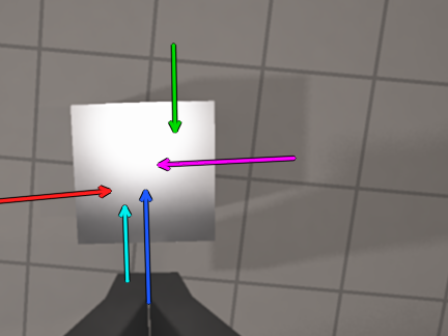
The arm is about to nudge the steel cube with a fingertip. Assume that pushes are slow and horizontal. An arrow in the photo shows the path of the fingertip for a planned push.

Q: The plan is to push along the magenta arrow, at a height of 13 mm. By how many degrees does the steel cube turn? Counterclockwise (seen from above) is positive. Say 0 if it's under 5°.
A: 0
